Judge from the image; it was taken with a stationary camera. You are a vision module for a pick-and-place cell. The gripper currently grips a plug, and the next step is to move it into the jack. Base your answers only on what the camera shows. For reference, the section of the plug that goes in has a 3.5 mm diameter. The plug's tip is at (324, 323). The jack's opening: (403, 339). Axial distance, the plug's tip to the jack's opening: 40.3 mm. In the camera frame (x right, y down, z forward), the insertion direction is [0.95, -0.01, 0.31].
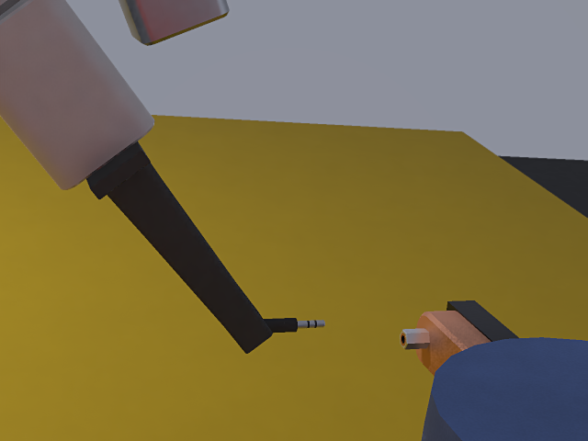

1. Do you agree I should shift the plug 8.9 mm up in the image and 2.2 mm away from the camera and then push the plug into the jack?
No. That move goes the wrong way. Shift the plug 8.9 mm down in the image and 2.2 mm away from the camera. Then push it straight in.
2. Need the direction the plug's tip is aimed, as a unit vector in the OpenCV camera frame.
[0.95, -0.01, 0.31]
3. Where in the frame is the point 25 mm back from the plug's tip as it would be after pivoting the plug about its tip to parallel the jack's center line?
(272, 325)
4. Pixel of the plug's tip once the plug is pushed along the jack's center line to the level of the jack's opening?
(404, 320)
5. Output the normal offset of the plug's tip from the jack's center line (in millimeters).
9.2 mm
